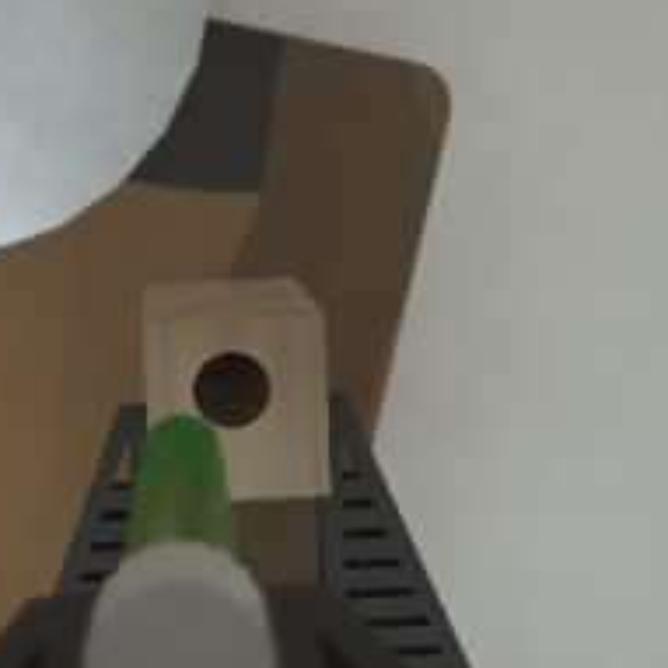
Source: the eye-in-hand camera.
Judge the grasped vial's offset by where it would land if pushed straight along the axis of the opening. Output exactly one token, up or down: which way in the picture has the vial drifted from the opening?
down
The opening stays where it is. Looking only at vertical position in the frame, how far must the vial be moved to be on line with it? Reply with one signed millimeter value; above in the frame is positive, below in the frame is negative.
+2 mm
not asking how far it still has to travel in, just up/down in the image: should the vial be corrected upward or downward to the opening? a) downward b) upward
b
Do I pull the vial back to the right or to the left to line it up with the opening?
right
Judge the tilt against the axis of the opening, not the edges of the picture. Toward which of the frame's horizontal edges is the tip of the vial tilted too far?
Toward the bottom edge
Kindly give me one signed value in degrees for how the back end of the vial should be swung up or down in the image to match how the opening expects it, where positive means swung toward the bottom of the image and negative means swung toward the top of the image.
+4°
